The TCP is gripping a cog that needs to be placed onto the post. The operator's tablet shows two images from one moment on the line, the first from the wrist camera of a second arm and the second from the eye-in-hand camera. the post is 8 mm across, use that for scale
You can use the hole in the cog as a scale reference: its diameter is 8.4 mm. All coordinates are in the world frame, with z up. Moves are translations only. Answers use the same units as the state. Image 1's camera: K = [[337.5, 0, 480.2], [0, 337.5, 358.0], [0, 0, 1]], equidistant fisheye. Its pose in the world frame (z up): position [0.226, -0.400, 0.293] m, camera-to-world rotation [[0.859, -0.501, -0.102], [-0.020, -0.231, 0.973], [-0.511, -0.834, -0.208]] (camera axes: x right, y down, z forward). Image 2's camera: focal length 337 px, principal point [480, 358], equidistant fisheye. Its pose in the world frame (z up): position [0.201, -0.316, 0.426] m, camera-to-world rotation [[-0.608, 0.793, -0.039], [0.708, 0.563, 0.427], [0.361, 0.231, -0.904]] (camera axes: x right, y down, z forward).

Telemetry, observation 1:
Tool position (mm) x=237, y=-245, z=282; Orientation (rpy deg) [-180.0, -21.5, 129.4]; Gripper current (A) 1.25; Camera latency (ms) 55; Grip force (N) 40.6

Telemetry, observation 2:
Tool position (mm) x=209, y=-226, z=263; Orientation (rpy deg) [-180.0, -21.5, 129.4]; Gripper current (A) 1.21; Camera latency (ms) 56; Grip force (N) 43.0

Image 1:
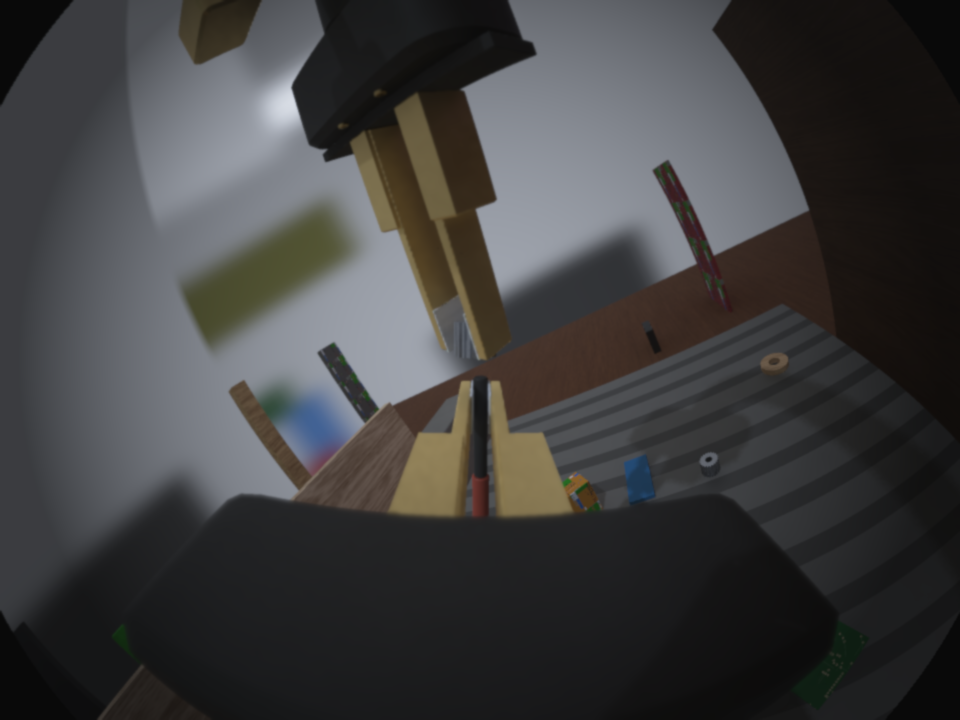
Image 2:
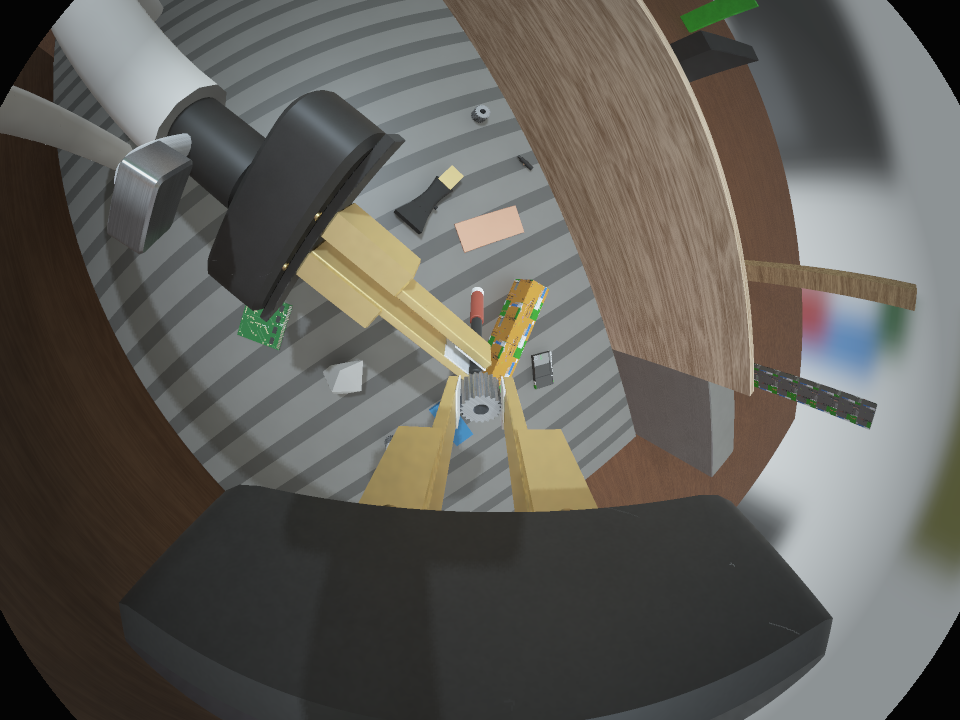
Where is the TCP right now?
x=209, y=-226, z=263

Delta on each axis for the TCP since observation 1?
x=-28, y=19, z=-19

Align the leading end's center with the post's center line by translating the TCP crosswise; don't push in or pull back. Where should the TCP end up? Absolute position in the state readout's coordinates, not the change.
x=211, y=-226, z=262
